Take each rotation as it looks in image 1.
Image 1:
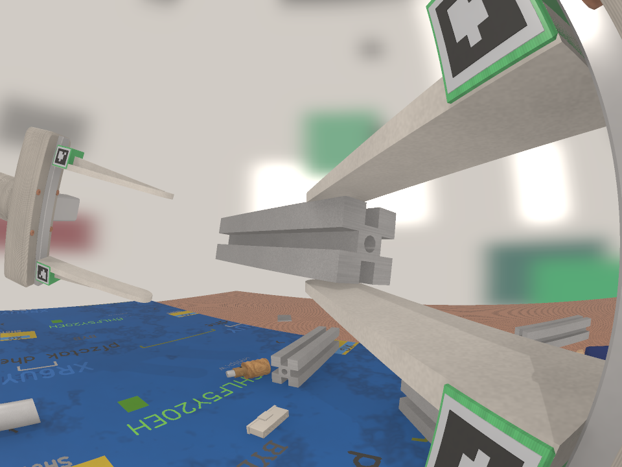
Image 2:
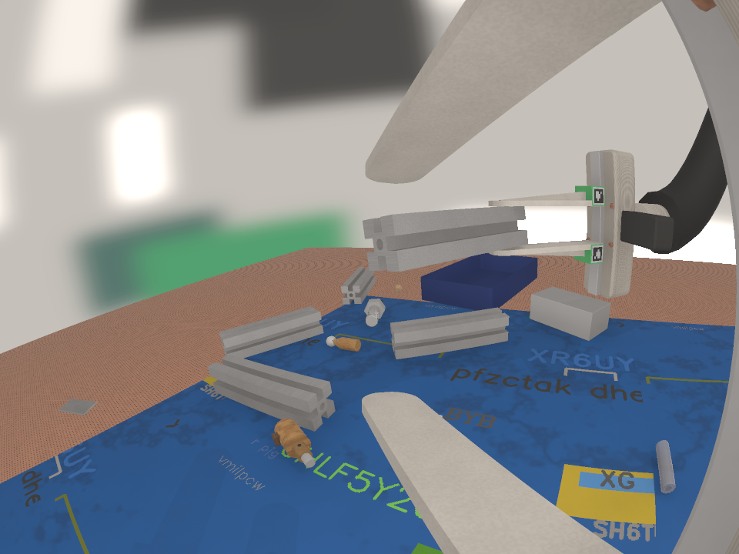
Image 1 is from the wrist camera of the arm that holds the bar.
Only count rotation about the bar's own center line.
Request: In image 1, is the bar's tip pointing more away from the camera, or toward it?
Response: Away
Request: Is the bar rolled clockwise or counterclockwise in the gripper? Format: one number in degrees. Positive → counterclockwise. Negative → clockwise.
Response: -7
